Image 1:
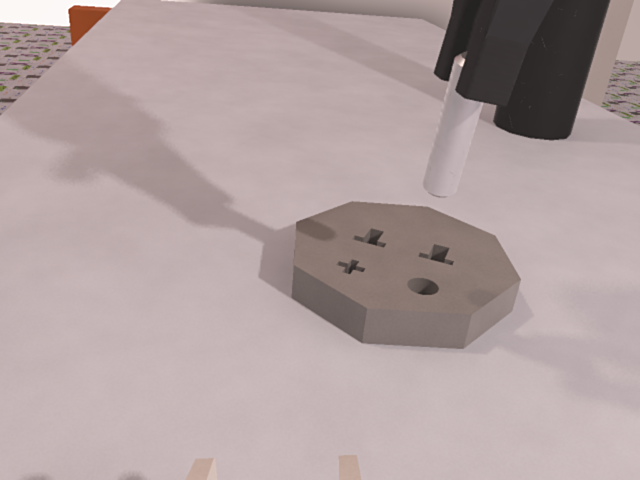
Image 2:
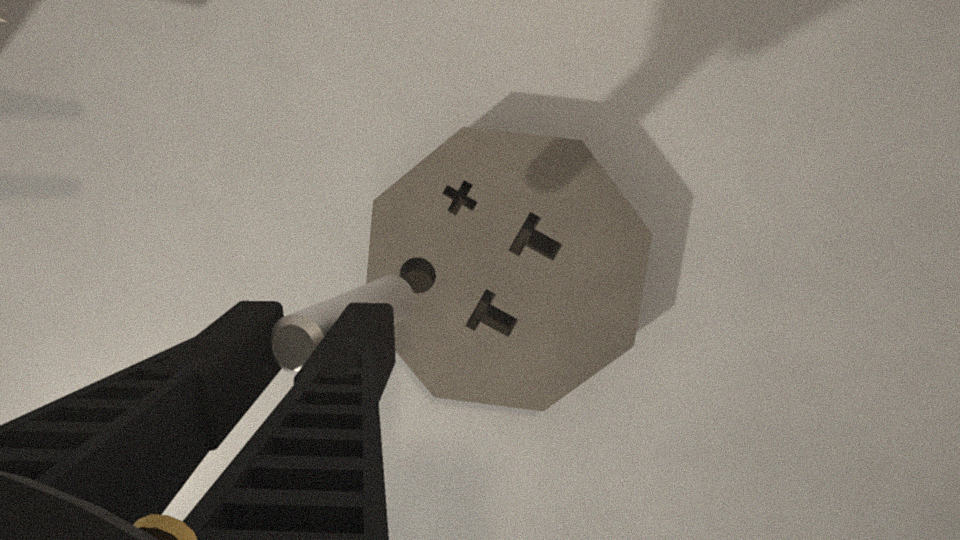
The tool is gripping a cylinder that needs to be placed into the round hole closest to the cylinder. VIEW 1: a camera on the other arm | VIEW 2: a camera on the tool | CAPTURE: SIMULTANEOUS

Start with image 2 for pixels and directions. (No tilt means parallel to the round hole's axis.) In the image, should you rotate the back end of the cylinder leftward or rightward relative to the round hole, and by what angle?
Rightward, 12°
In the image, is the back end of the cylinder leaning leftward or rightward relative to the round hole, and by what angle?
Leftward, 12°
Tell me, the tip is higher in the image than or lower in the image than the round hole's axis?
higher
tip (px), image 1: (438, 190)
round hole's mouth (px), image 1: (422, 286)
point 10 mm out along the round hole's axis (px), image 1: (426, 265)
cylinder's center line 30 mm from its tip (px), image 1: (458, 119)
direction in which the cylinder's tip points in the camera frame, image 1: [-0.11, 0.77, 0.63]
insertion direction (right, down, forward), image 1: [-0.09, 0.88, 0.46]
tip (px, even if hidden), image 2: (395, 296)
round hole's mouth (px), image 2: (417, 275)
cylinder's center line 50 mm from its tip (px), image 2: (298, 345)
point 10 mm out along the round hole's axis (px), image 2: (413, 280)
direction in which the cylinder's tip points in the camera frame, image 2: [0.25, -0.15, 0.96]
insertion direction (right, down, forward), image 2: [0.05, -0.16, 0.99]
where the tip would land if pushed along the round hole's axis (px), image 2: (417, 272)
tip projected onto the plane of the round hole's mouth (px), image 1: (420, 286)
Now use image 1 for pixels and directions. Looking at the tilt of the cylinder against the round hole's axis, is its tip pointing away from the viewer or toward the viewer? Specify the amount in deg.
away, 11°
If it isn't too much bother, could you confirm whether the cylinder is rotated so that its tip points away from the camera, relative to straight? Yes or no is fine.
Yes
